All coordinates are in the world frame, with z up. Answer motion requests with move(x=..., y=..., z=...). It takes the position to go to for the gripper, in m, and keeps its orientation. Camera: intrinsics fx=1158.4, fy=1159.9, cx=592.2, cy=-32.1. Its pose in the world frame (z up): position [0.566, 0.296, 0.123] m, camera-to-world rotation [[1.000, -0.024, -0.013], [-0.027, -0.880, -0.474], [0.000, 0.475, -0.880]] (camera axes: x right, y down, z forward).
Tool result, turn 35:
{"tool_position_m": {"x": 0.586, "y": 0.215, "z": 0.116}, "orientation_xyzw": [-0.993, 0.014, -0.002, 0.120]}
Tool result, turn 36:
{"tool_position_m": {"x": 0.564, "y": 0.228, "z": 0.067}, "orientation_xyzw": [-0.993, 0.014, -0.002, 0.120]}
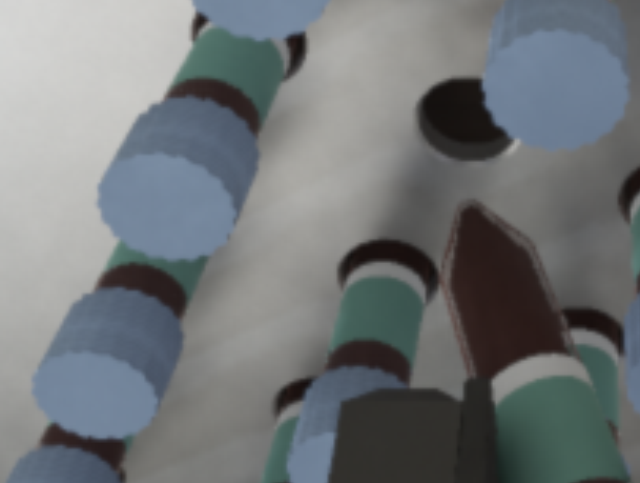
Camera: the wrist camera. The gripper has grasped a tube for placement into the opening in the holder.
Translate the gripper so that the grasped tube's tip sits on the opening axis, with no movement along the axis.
move(x=0.563, y=0.228, z=0.067)
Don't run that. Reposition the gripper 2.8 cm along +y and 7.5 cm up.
move(x=0.564, y=0.256, z=0.142)
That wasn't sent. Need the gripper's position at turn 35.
{"x": 0.586, "y": 0.215, "z": 0.116}
